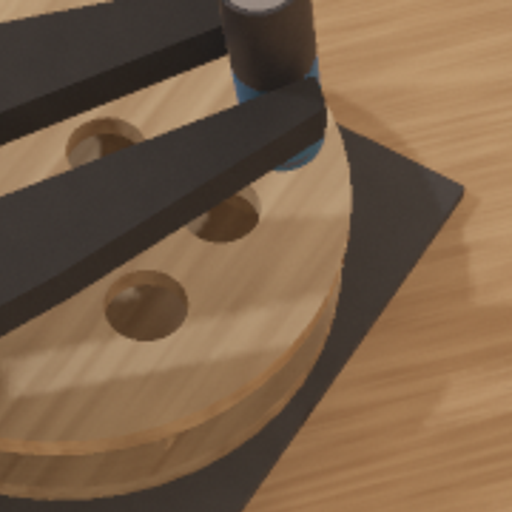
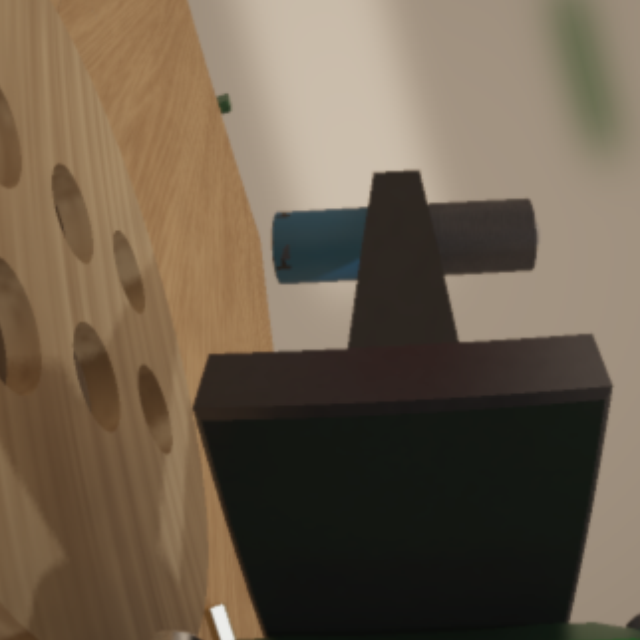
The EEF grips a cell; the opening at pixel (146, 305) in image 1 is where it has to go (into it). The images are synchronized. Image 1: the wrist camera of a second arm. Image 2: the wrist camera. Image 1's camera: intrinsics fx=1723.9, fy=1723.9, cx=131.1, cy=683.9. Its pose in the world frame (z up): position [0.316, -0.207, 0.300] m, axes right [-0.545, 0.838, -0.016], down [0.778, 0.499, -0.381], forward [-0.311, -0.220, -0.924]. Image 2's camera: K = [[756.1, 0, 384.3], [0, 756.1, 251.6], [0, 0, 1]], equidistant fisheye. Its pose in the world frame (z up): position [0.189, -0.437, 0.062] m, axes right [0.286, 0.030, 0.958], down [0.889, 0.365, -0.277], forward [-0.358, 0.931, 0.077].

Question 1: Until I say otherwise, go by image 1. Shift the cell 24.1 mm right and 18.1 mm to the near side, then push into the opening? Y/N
No. That move goes the wrong way. Tilt the cell's tail end 7.7° right and 12.0° to the far side, pivoting on its leading end. Shift the cell 24.1 mm left and 18.1 mm to the near side. Then slide it straight in.
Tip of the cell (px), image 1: x=285, y=135
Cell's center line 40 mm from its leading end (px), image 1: x=266, y=8
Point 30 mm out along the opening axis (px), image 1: x=144, y=203
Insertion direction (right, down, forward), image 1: [0.02, 0.38, 0.92]
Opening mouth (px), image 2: x=155, y=409
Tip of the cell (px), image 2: x=277, y=248
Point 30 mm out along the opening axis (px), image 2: x=320, y=363
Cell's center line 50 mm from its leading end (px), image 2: x=531, y=234
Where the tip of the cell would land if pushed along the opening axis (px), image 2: x=148, y=286
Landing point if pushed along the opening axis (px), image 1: x=275, y=230
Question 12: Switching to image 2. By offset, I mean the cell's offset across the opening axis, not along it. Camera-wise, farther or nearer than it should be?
Farther
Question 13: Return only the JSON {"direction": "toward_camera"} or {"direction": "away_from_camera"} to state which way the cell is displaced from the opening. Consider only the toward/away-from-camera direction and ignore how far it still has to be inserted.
{"direction": "away_from_camera"}
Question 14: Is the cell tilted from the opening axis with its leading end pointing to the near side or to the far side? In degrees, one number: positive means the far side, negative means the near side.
5.5
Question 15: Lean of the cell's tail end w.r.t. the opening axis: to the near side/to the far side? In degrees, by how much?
Near side, 5.5°
